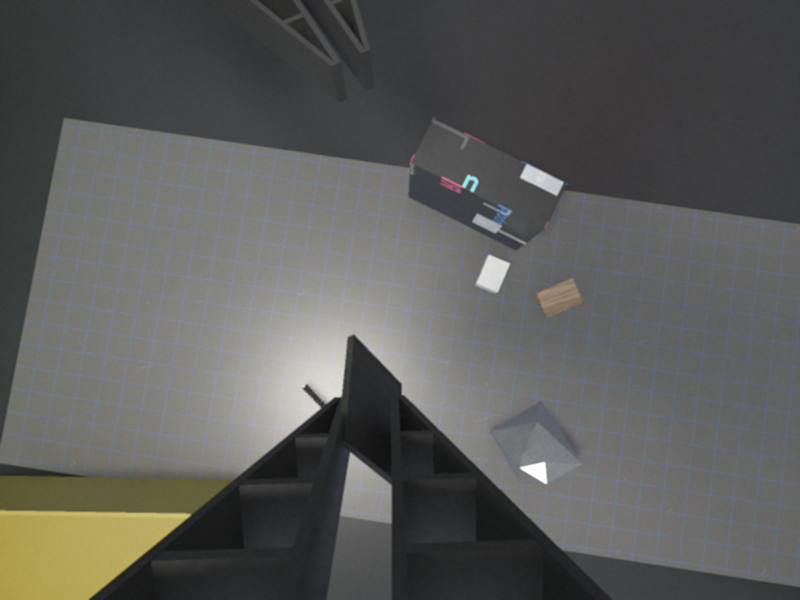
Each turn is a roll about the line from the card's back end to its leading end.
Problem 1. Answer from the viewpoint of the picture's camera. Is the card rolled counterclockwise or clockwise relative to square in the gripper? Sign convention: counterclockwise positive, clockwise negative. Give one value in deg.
31
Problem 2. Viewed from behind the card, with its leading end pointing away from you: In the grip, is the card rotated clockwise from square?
No
